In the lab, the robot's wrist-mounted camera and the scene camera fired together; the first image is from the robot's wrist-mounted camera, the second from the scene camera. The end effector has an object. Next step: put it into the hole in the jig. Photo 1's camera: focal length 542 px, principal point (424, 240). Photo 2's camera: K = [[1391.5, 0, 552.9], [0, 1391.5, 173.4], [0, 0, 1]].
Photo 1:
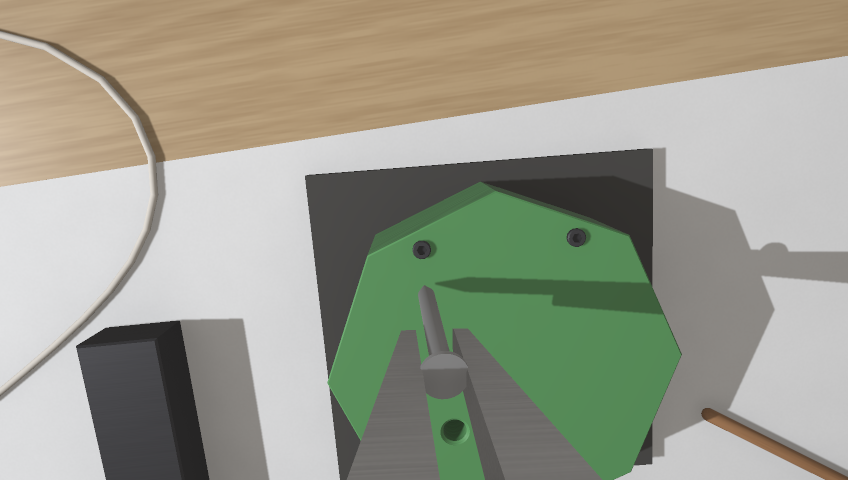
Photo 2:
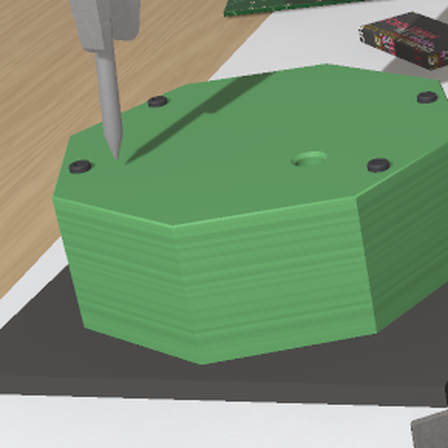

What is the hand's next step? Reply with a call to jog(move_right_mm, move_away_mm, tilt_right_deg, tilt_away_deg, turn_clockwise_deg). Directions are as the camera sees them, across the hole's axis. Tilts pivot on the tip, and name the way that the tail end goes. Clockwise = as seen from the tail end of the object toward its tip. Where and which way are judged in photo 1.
jog(3.0, 39.6, -3, -5, 0)
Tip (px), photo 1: (424, 286)
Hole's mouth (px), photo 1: (455, 431)
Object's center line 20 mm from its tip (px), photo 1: (432, 320)
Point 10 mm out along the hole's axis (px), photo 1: (458, 454)
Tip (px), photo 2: (116, 159)
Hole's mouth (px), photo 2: (309, 158)
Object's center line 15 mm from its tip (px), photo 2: (108, 89)
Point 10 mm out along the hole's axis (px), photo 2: (301, 112)
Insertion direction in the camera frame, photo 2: [0.08, 0.91, 0.40]
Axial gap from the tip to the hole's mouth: 2.2 mm
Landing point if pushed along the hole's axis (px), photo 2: (118, 169)
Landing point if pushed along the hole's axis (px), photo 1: (424, 283)
